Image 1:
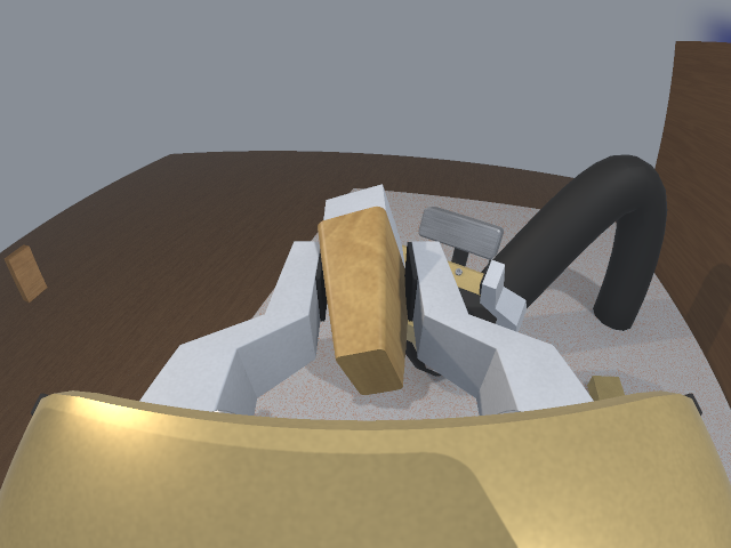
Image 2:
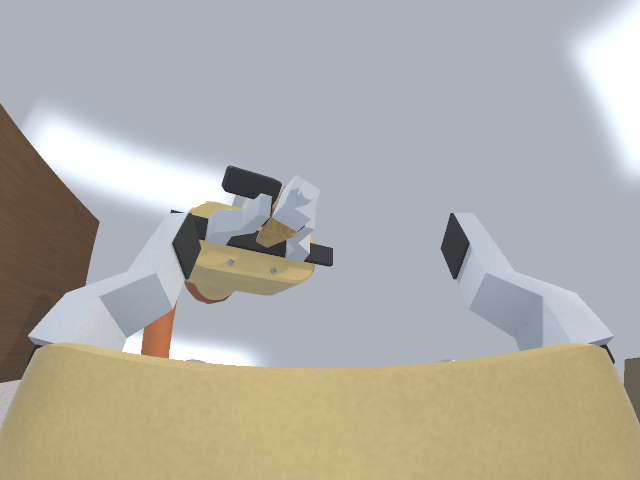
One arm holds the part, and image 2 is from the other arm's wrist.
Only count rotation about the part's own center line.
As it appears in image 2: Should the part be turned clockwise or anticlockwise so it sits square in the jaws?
Anticlockwise
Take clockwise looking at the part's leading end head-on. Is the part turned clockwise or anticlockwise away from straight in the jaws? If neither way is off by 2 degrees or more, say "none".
Clockwise
